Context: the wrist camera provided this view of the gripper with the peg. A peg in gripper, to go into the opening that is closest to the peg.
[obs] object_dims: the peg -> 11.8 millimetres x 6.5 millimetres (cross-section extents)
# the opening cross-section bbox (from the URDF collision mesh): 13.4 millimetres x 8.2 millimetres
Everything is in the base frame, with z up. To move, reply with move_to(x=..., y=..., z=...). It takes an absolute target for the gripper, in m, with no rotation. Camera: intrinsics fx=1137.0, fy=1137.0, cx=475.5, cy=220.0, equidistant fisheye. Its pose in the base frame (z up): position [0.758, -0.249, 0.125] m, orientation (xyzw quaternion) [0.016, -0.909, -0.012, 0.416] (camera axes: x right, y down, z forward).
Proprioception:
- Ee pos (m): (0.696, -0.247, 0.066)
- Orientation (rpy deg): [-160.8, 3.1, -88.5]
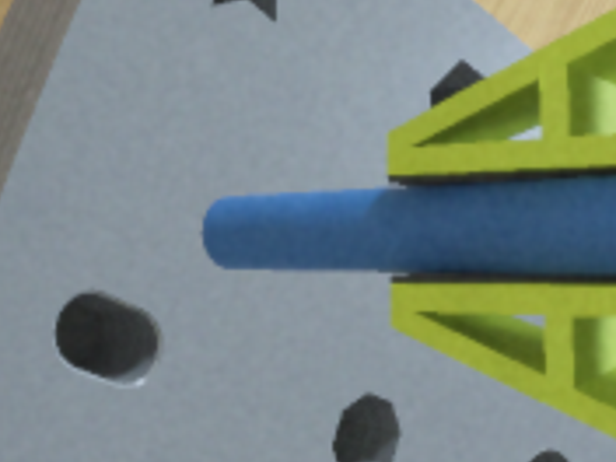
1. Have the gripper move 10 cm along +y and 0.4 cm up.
move_to(x=0.696, y=-0.147, z=0.070)
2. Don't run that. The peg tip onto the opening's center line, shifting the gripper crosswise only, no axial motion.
move_to(x=0.697, y=-0.234, z=0.066)
